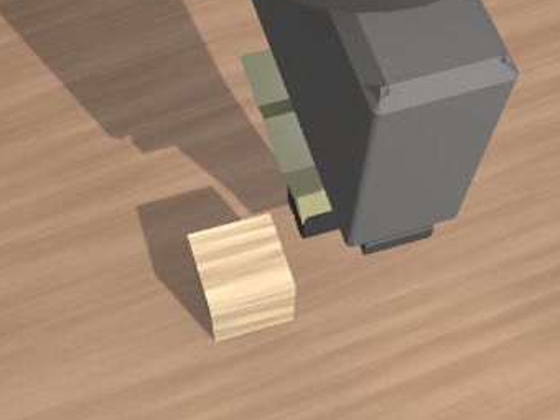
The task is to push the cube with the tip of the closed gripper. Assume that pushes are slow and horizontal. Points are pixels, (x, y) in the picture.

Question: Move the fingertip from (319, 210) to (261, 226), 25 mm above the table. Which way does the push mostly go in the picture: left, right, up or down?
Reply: left

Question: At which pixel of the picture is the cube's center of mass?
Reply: (241, 278)

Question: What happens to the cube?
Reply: It slides, and turns counterclockwise by about 15° (seen from above).
